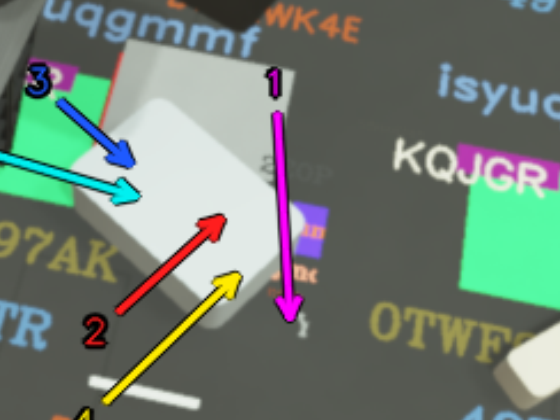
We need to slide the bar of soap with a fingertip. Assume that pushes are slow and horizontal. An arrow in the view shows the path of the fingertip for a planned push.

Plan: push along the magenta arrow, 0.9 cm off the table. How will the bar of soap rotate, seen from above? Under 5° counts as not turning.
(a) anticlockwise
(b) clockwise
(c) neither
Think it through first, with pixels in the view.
The push goes from (277, 114) to (290, 317).
In the view, it goes mostly down.
The center of mass is at (184, 211).
The push's line passes right of the center of mass.
Pushing down, right of the center of mass, turns it clockwise.
Answer: b
